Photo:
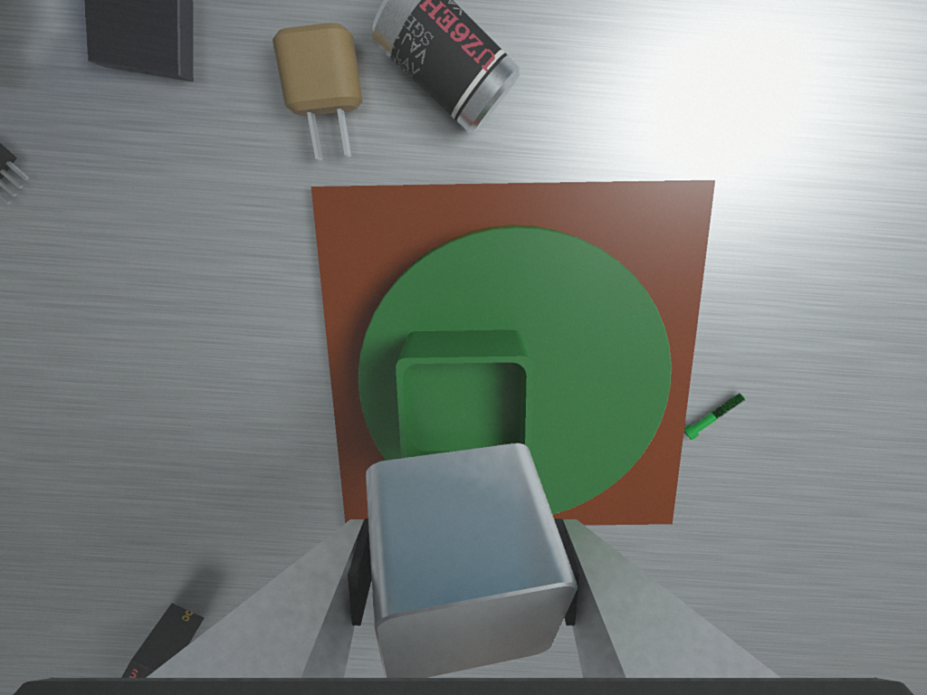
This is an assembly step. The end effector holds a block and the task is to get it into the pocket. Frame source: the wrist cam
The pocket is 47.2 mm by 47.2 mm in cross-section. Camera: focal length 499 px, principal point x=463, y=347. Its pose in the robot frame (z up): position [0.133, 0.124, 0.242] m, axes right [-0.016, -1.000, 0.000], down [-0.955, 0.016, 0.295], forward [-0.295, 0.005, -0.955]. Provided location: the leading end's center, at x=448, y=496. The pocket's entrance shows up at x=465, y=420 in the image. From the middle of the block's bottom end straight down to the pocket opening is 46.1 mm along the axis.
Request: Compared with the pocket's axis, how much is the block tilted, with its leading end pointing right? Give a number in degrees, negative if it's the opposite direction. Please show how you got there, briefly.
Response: Leading end at x=448, y=496
30 mm back along its center line: x=467, y=597
If it were straight, that would be at x=444, y=567
The difference has a component of 23.5 px right
At about 3.93 px/mm, that's 23.5 / 3.93 = 6.0 mm
Its rear end leans asin(6.0 / 30) = 12° that way, so its leading end points left
Answer: -12
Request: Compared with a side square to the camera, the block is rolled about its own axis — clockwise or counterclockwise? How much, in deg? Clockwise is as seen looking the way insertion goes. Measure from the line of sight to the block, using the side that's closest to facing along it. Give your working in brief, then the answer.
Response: Across its leading end, its midline runs from x=373, y=507 to x=519, y=486
Square to the camera, that would run from x=374, y=512 to x=520, y=481
So it's rolled about 7° clockwise
Answer: clockwise, 7 deg
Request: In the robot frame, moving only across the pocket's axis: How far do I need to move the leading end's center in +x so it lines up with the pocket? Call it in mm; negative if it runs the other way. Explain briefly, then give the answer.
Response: Move right ≈ 5.3 mm, along [-0.04, -1.00, 0.00]
Move away from the camera ≈ -3.8 mm, along [-1.00, 0.04, 0.00]
x: 5.3 × -0.04 + -3.8 × -1.0 = 3.6 mm
Answer: 3.6
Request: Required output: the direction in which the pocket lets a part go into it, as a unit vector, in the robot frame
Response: [0.00, 0.00, -1.00]
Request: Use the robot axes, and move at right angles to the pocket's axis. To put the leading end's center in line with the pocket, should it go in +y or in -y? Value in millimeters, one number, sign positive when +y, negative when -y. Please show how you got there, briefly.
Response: Move right ≈ 5.3 mm, along [-0.04, -1.00, 0.00]
Move away from the camera ≈ -3.8 mm, along [-1.00, 0.04, 0.00]
y: 5.3 × -1.0 + -3.8 × 0.04 = -5.5 mm
Answer: -5.5
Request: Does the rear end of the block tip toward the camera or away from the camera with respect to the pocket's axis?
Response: away
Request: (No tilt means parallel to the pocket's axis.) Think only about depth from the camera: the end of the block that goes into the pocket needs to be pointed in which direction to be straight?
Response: Away from the camera
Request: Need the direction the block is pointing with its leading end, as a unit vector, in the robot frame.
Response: [0.42, 0.18, -0.89]
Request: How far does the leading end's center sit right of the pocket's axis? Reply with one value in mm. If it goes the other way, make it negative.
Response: -5.3
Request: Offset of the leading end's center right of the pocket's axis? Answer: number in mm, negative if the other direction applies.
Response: -5.3
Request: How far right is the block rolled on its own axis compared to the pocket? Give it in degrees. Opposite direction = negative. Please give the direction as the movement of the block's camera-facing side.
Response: 1
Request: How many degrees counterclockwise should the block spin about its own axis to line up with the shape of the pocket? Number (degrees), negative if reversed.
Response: 1
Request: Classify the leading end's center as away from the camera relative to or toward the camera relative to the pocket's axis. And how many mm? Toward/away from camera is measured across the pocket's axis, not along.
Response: away, 3.8 mm
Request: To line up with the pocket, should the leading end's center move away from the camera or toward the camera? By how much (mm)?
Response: toward, 3.8 mm
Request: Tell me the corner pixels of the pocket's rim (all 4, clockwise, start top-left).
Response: x=401, y=364, x=526, y=362, x=524, y=472, x=408, y=474
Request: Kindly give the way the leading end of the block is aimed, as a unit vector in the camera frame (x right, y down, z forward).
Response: [-0.19, -0.66, 0.73]
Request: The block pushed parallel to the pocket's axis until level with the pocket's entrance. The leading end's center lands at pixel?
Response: x=451, y=428
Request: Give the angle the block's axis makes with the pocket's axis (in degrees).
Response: 27 deg
